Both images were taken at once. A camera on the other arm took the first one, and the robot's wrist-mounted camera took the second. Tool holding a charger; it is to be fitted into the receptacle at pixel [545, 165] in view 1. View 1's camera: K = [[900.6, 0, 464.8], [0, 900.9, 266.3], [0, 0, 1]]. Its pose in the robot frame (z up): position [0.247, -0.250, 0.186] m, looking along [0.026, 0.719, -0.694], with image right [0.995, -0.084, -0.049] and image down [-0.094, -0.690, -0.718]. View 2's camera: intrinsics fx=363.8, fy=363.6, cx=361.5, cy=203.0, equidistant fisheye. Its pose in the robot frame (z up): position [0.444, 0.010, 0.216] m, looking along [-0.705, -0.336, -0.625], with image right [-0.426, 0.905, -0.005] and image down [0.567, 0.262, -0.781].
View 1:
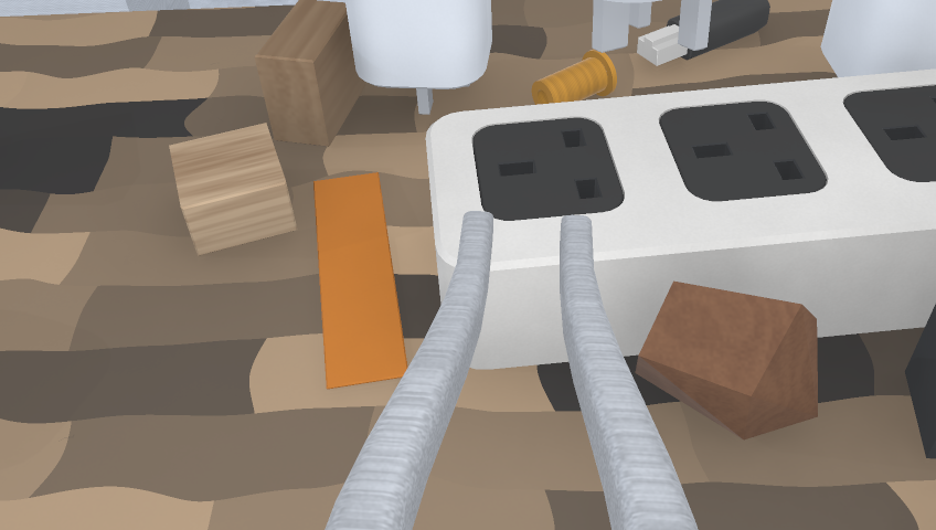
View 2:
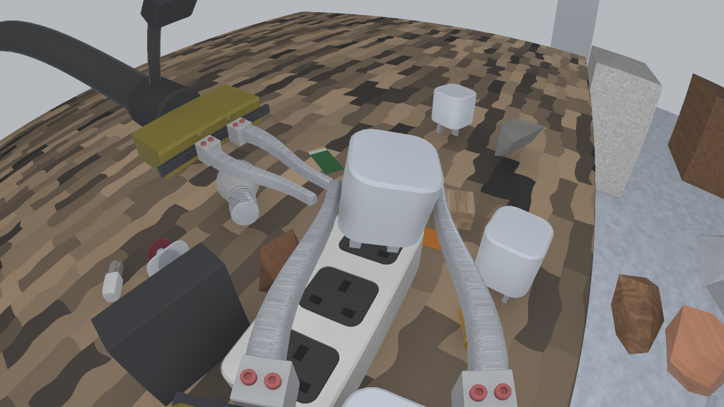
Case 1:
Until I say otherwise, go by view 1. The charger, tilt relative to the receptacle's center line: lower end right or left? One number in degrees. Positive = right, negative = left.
+1
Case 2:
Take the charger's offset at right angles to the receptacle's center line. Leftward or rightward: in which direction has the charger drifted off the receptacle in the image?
Rightward
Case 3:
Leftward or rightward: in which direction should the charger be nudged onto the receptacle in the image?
Leftward
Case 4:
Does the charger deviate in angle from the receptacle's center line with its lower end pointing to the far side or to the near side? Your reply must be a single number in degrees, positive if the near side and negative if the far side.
+12
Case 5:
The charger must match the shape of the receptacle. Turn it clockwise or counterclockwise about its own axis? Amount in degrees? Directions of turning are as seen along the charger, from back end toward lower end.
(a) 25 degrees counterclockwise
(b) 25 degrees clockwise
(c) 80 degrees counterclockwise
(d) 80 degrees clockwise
b
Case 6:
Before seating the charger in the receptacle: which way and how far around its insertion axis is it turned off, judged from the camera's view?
counterclockwise 25°
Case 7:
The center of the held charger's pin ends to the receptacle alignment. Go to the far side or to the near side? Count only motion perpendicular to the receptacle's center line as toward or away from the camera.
Near side
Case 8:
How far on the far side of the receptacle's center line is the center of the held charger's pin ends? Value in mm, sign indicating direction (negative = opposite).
+14
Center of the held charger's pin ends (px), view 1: (633, 42)
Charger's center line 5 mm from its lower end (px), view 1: (634, 23)
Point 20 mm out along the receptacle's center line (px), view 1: (546, 101)
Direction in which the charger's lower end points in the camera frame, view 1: [0.04, 0.84, 0.53]
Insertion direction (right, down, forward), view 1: [0.05, 0.72, 0.69]
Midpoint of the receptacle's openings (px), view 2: (373, 240)
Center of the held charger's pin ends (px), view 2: (373, 235)
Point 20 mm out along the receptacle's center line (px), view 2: (374, 218)
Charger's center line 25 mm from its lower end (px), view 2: (382, 206)
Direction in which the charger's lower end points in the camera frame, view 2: [-0.17, 0.70, 0.70]
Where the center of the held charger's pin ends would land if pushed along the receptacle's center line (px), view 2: (372, 267)
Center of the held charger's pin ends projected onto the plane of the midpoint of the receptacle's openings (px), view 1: (625, 136)
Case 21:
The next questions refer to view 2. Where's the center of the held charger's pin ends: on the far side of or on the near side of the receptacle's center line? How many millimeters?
Near side, 26 mm
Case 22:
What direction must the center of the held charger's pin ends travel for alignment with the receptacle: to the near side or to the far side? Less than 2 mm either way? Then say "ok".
Far side
